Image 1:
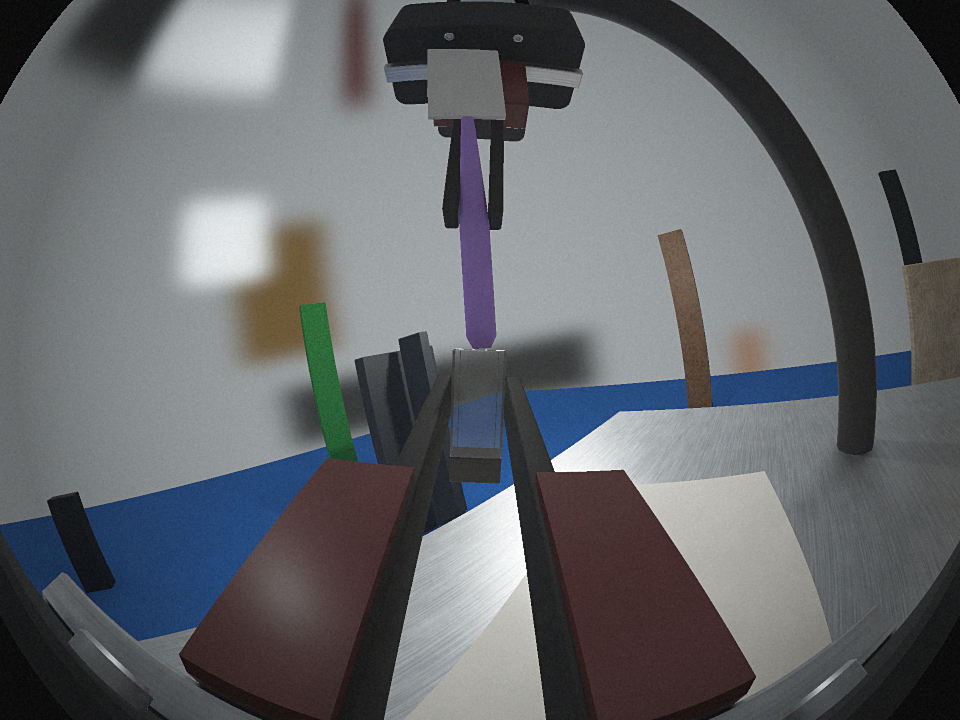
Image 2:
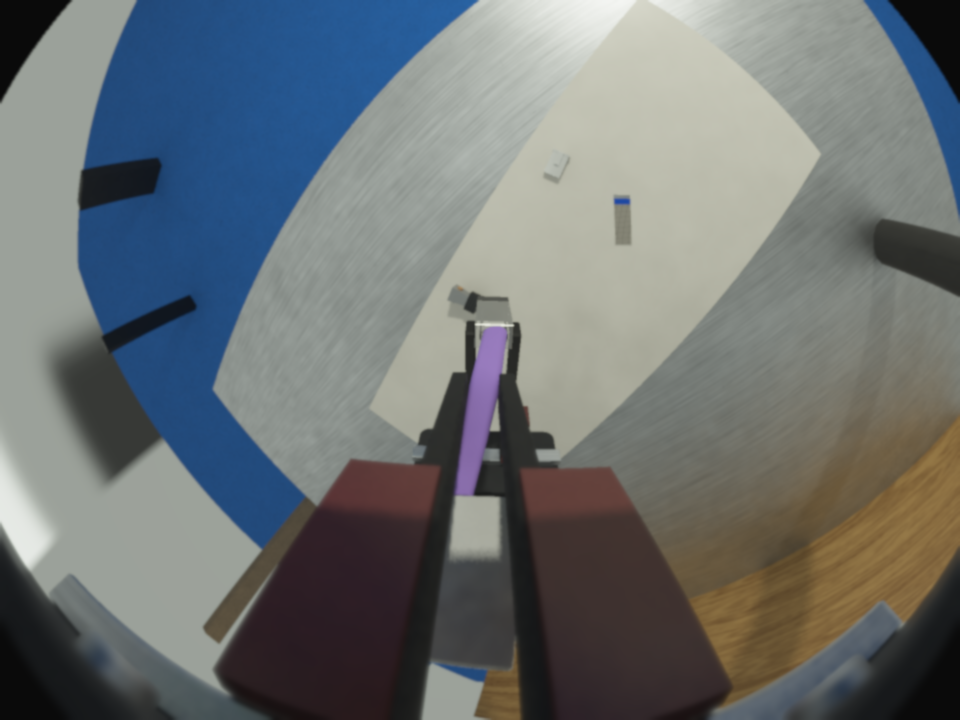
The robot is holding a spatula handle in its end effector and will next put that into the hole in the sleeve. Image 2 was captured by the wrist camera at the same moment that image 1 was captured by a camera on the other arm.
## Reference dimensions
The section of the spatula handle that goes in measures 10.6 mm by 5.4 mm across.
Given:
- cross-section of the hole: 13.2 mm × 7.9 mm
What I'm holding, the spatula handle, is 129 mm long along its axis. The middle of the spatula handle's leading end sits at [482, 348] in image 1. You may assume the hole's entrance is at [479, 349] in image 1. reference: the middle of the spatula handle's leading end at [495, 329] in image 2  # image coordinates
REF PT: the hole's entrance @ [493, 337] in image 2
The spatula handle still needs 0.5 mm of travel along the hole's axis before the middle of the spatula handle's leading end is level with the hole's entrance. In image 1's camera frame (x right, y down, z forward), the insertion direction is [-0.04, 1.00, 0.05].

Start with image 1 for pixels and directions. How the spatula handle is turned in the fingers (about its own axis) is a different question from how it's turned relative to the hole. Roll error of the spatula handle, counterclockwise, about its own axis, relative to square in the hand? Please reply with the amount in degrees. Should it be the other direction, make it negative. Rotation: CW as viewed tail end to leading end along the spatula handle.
8

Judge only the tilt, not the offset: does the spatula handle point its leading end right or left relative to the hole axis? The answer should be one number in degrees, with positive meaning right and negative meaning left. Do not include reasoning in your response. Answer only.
6

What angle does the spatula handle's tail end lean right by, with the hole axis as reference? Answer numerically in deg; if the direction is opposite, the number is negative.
-6

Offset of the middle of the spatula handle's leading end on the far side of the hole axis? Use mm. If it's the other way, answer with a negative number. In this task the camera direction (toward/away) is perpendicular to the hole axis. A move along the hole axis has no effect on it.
4

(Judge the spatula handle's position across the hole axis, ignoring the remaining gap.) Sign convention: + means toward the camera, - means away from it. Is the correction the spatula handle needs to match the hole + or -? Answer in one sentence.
The correction is +.

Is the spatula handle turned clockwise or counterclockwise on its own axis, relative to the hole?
Counterclockwise

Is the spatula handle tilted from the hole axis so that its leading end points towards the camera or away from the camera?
Away

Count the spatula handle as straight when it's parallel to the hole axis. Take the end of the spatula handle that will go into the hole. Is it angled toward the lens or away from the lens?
Away from the lens

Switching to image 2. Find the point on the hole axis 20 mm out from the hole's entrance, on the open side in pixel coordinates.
[494, 356]

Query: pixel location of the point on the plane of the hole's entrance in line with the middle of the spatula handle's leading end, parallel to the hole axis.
[495, 328]

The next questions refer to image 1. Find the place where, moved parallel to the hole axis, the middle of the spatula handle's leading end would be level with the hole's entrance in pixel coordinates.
[482, 349]

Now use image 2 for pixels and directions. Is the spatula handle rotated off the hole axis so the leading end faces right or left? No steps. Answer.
Right

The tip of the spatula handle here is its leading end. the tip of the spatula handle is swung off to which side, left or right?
right
